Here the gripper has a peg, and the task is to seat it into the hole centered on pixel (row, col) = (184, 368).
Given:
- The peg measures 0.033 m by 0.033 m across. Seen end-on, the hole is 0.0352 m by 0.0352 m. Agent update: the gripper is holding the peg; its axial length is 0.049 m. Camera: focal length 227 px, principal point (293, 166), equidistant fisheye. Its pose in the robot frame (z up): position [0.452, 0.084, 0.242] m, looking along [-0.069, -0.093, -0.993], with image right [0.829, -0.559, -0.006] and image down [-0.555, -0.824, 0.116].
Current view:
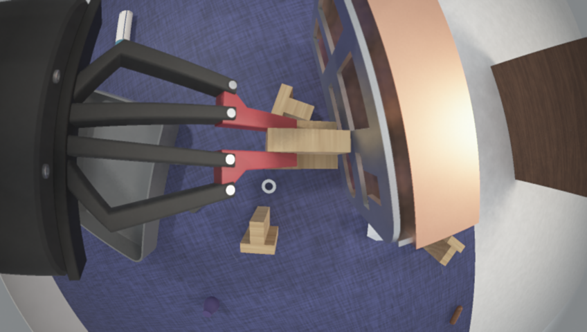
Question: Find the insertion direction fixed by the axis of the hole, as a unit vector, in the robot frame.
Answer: [0.93, -0.37, 0.00]
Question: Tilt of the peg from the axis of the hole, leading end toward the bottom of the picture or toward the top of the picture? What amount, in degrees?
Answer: Down, 12 degrees
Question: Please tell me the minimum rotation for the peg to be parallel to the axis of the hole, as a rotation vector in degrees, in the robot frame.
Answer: [-3, -9, 13]
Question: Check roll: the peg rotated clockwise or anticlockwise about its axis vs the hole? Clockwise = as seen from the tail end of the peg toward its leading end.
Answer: Anticlockwise
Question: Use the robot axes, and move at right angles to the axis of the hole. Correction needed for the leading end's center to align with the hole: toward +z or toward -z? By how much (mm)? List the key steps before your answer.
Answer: Move toward the bottom of the picture ≈ 28.0 mm, along [-0.36, -0.92, 0.15]
Move further from the camera ≈ -25.3 mm, along [-0.06, -0.14, -0.99]
z: 28.0 × 0.15 + -25.3 × -0.99 = 29.2 mm
Answer: +z, 29.2 mm
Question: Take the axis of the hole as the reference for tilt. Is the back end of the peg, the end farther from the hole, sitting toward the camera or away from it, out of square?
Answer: Toward the camera
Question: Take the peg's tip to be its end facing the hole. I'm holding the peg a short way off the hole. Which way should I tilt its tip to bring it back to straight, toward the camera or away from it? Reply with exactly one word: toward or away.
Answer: toward
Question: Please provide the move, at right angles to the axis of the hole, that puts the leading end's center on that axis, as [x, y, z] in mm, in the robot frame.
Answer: [-8.7, -22.1, 29.3]
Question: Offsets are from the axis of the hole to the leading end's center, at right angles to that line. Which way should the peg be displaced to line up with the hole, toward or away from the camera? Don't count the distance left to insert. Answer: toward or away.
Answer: toward
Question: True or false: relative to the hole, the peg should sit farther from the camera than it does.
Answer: False
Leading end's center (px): (340, 144)
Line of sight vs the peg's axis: 69 degrees
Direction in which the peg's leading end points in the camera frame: [0.99, 0.00, 0.16]
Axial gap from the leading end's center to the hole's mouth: 5.6 mm
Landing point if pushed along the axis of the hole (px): (348, 142)
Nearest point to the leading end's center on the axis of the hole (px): (359, 186)
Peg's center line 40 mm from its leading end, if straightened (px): (282, 156)
